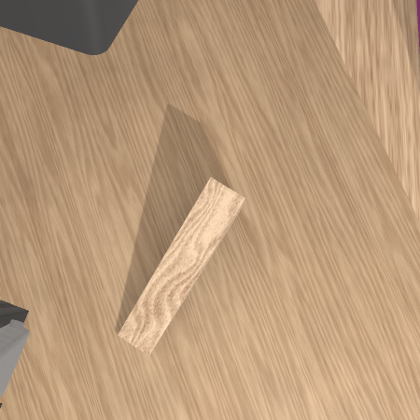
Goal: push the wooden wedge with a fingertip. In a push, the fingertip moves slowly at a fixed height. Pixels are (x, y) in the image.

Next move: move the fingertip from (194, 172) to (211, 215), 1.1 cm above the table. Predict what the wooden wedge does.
It slides, and turns clockwise by about 20° (seen from above).
